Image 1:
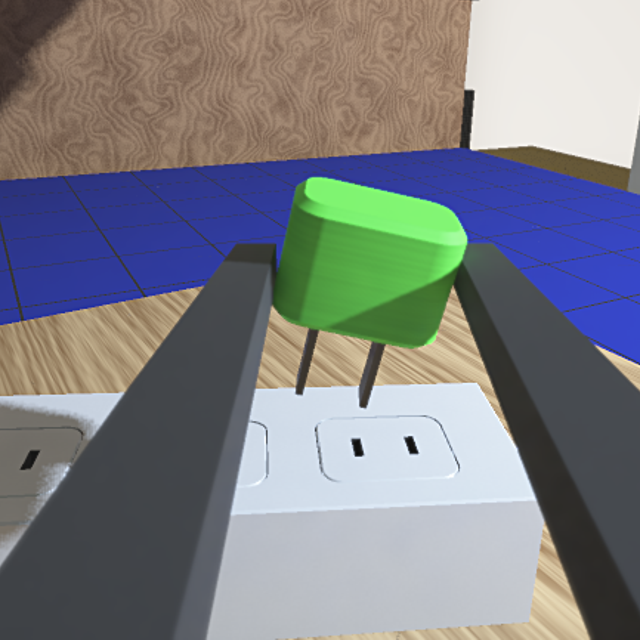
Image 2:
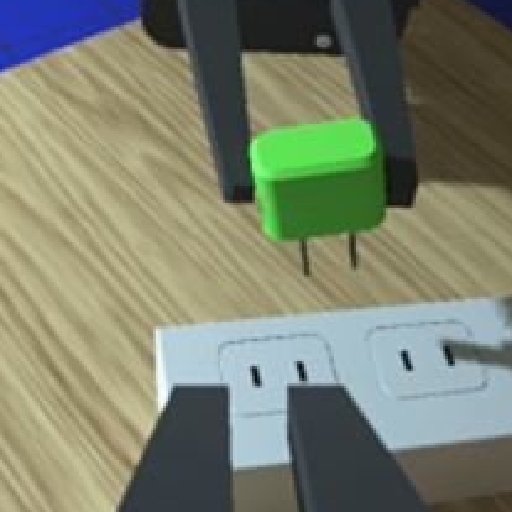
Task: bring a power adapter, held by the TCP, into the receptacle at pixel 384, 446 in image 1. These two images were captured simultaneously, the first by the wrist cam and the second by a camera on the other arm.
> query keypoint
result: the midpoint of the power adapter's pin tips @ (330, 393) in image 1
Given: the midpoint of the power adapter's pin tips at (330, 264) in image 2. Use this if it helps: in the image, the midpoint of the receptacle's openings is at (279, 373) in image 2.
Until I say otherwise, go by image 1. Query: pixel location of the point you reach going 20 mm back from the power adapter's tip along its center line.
(354, 305)
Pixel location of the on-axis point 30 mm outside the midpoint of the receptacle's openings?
(391, 328)
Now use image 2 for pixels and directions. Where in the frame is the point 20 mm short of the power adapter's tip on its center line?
(323, 208)
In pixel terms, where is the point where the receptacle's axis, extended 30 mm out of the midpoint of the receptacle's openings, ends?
(289, 302)
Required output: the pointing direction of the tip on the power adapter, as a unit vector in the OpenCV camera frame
[0.17, 0.62, 0.77]
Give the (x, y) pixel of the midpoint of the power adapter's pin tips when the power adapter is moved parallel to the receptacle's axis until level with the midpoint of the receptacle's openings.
(319, 322)
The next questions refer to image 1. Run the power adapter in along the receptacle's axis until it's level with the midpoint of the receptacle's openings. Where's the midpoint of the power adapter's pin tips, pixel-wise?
(327, 495)
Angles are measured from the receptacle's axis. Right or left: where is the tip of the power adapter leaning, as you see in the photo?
left
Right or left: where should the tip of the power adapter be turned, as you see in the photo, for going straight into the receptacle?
right
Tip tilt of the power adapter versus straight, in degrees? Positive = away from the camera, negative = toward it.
+3°
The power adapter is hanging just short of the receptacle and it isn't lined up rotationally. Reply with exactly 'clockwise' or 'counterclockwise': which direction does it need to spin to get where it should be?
counterclockwise
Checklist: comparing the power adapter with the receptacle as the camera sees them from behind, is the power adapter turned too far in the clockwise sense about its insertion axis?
Yes
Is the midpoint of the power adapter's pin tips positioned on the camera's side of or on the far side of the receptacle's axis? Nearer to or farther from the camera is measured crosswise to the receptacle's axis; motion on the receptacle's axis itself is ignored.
camera's side
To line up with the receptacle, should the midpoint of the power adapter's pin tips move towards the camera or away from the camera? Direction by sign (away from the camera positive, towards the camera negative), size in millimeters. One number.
18.7
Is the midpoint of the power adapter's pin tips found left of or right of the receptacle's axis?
left
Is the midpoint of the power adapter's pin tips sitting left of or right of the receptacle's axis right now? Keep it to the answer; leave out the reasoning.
left
